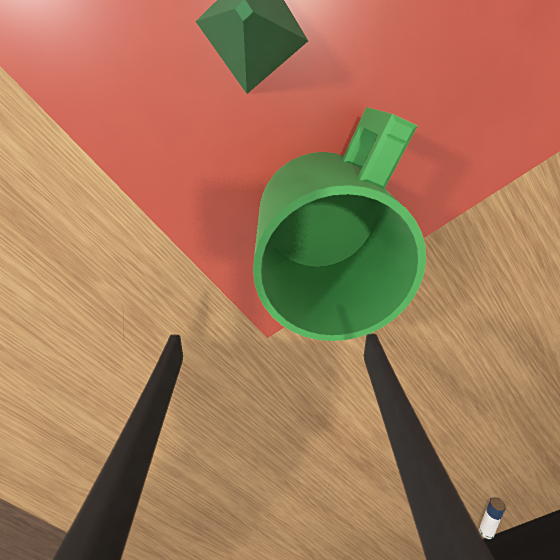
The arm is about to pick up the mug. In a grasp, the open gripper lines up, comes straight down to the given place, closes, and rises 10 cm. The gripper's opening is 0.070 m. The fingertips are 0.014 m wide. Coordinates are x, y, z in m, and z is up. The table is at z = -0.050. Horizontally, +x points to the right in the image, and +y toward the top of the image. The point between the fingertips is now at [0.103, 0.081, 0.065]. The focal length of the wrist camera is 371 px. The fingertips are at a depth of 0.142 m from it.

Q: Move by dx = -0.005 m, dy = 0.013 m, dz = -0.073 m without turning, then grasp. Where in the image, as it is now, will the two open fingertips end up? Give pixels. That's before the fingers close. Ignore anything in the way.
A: [199, 241] and [329, 241]

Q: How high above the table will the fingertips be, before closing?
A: 0.042 m

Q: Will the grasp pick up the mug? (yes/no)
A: yes
